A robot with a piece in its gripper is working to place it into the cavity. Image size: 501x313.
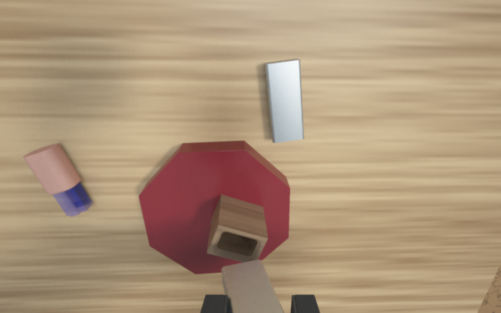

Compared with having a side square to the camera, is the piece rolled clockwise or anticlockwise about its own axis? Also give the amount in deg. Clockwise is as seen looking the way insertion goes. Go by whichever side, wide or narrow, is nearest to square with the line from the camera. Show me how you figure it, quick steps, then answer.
Across its tip, its midline runs from (221, 276) to (261, 268)
Square to the camera, that would run from (222, 280) to (261, 264)
So it's rolled about 13° clockwise
So: 13° clockwise
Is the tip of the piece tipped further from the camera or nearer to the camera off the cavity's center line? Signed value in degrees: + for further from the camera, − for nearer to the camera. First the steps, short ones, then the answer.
Tip at (242, 272)
10 mm back along its center line: (248, 290)
If it were straight, that would be at (242, 293)
The difference has a component of 1.8 px nearer to the camera
At about 1.99 px/mm, that's 1.8 / 1.99 = 0.9 mm
Its tail end leans asin(0.9 / 10) = 5° that way, so its tip points further from the camera
So: 5
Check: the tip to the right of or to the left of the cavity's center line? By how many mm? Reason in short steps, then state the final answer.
Tip at (242, 272), cavity at (237, 246)
Gap along the axis ≈ 16.4 mm
Pushed straight in, it lands at (241, 244)
Its miss has a component of 4.3 px to the right
Scale that way ≈ 2.21 px/mm
Offset = 4.3 / 2.21 = 1.9 mm
So: 1.9 mm right
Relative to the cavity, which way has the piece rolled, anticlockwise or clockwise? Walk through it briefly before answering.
Across its tip, its midline runs from (221, 276) to (261, 268)
Matched to the cavity, that would run from (222, 269) to (260, 274)
So it's rolled about 21° anticlockwise
So: Anticlockwise
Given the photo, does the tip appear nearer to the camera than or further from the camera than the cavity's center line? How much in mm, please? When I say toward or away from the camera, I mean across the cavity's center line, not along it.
1.3 mm nearer
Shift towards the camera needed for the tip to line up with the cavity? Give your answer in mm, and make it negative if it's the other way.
-1.3
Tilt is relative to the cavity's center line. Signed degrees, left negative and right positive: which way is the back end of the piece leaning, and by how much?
+12°
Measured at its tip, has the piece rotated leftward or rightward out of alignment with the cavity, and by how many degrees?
Leftward, 12°
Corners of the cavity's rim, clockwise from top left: (222, 233), (259, 242), (251, 259), (215, 250)
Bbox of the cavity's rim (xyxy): [215, 233, 259, 259]
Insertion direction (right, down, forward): [-0.06, -0.39, 0.92]
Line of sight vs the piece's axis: 42°
